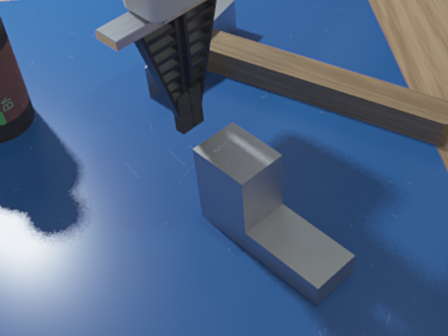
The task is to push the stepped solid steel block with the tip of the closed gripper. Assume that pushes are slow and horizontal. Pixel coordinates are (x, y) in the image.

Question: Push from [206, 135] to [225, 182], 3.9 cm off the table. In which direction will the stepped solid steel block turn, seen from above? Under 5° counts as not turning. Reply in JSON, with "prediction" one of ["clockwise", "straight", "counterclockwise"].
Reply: {"prediction": "counterclockwise"}
